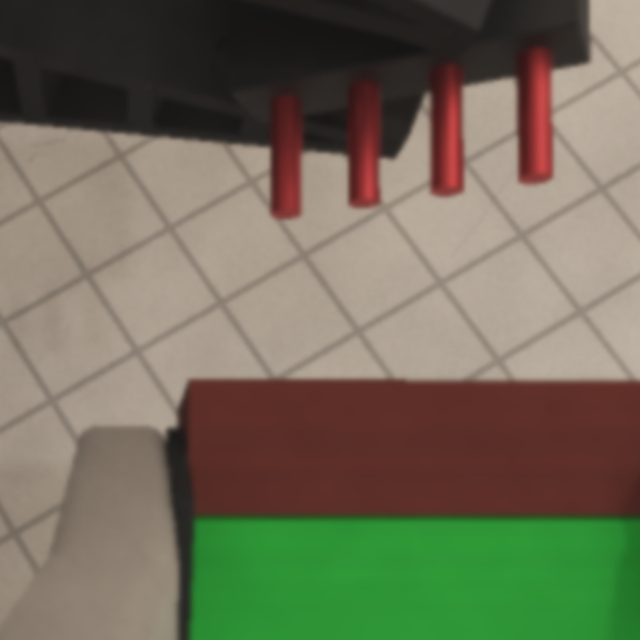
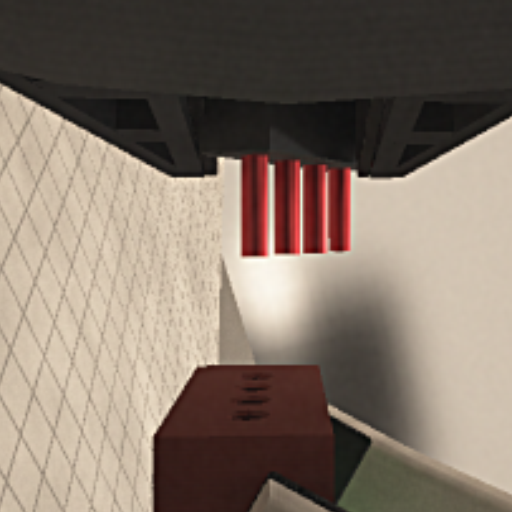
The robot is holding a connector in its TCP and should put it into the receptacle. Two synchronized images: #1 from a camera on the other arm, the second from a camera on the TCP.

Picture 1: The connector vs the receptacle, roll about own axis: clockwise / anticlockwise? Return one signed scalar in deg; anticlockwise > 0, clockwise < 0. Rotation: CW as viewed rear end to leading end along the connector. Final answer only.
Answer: -27.8

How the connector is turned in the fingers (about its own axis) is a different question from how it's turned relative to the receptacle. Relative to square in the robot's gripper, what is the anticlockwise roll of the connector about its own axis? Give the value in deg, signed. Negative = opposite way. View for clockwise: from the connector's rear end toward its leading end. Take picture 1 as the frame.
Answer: -27.8

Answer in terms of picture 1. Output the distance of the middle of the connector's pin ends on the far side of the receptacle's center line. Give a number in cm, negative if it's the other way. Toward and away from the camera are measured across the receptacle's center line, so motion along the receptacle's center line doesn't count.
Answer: -0.6
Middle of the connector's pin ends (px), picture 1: [405, 197]
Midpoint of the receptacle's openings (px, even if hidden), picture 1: [395, 395]
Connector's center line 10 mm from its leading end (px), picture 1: [404, 95]
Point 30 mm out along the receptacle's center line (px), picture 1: [391, 102]
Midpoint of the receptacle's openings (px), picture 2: [252, 393]
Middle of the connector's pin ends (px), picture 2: [301, 253]
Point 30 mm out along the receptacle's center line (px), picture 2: [252, 160]
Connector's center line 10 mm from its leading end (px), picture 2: [301, 175]
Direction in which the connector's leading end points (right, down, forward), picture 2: [0.00, 1.00, 0.03]
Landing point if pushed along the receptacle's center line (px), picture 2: [301, 393]
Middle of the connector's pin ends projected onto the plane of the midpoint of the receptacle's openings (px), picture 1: [407, 384]
